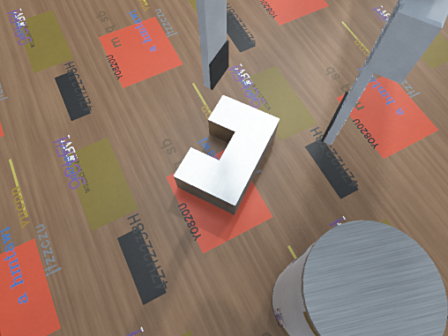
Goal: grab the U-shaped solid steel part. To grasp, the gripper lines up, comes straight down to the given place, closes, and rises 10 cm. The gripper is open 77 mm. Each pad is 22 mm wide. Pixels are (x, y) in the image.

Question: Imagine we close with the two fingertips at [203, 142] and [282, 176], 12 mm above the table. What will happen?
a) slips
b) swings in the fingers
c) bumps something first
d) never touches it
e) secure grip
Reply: e
